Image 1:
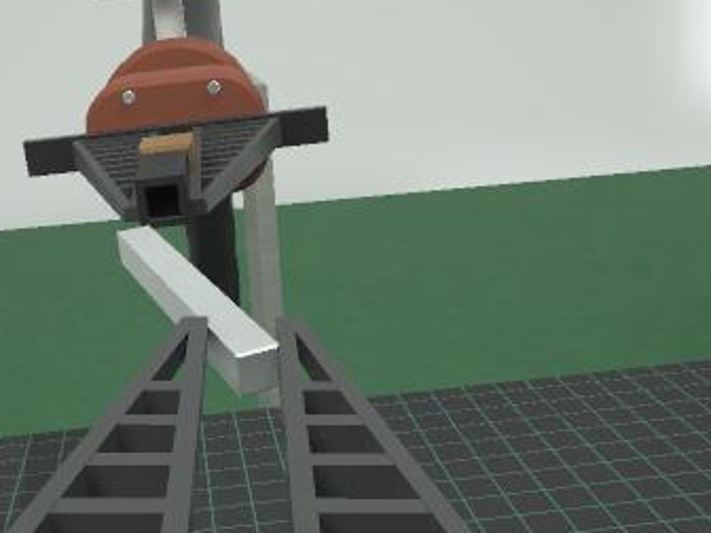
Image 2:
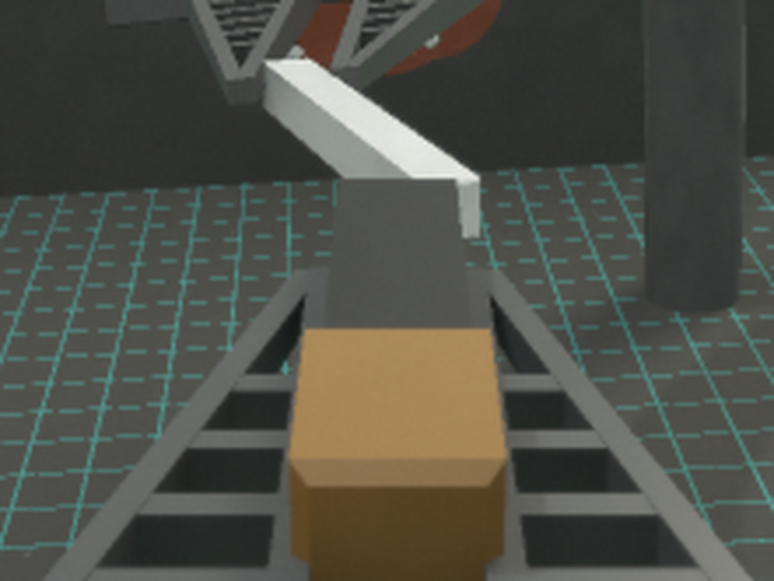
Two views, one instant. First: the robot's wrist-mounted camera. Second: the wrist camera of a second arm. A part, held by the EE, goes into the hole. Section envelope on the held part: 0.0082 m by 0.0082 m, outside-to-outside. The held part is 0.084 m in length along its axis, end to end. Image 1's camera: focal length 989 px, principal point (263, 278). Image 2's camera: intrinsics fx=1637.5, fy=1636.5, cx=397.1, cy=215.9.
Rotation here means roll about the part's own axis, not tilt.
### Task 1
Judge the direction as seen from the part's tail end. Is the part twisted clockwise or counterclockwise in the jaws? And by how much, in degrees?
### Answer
7 deg counterclockwise
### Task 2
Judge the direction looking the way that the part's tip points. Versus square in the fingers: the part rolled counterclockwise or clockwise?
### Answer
counterclockwise
